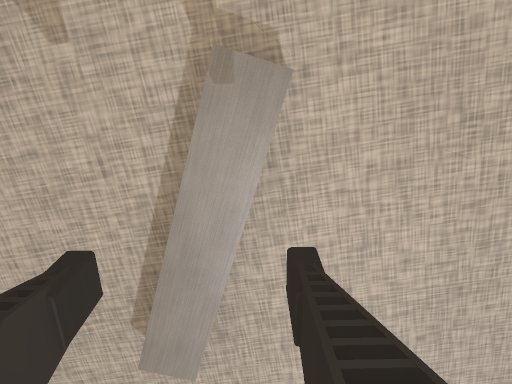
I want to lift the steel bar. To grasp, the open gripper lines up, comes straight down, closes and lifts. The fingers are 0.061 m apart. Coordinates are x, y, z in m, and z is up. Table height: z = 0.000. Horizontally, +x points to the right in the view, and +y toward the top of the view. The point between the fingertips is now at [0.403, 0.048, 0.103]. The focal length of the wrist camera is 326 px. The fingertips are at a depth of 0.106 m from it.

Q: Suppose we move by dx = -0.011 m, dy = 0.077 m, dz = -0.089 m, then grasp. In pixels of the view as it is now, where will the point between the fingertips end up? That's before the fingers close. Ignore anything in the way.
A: [191, 39]

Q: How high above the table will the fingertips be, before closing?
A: 0.014 m

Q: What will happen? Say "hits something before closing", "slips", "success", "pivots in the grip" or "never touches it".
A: hits something before closing
